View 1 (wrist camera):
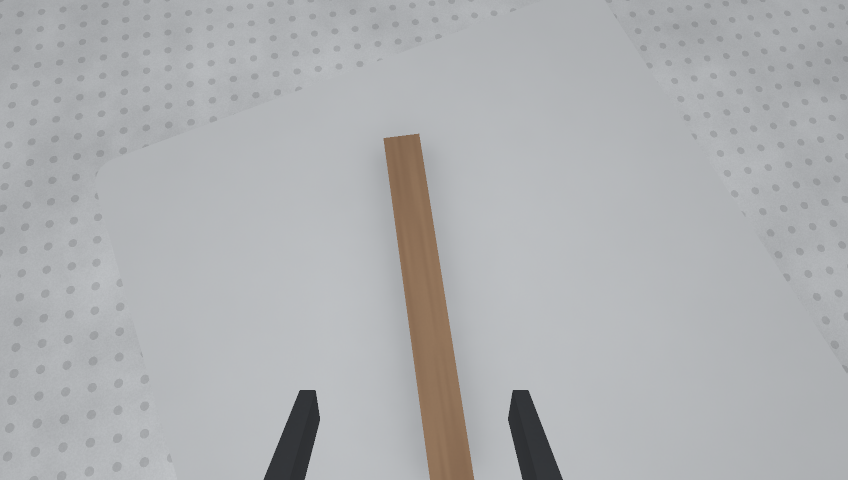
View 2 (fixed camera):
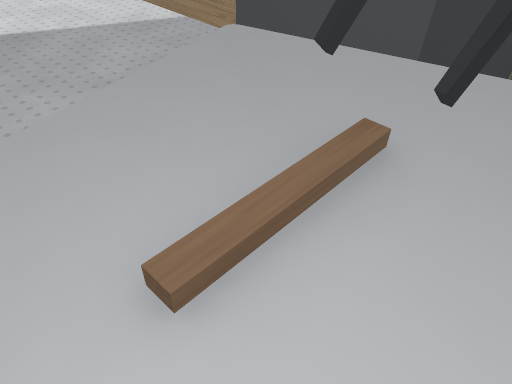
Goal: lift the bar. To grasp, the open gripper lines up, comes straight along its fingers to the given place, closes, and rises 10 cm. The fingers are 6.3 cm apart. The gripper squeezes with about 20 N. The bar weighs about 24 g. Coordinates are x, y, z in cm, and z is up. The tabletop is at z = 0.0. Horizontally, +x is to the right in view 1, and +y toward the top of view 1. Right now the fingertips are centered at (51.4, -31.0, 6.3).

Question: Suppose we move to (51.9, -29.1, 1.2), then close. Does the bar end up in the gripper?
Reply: Yes
